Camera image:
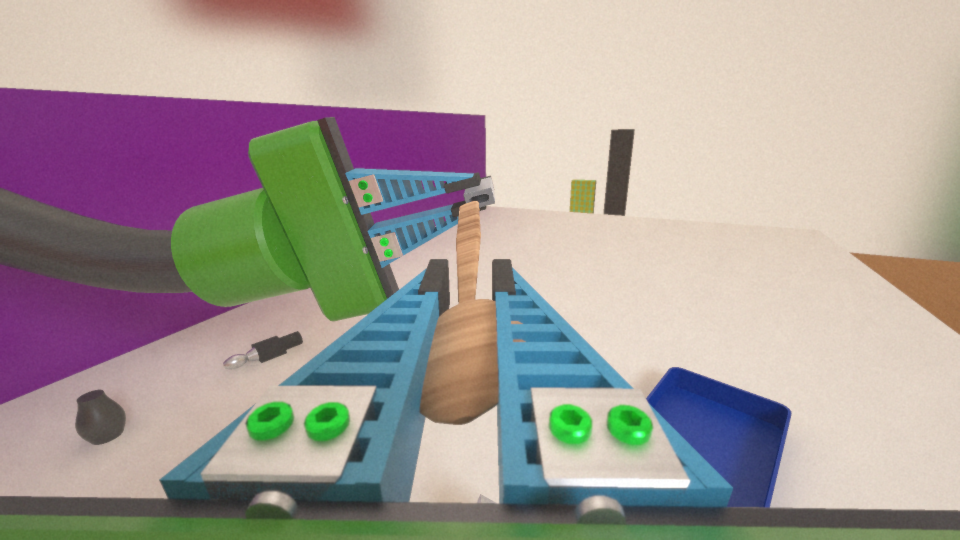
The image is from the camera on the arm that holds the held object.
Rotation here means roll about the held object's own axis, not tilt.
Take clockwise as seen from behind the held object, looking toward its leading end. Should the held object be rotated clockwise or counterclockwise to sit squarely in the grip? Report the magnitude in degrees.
clockwise, 18°
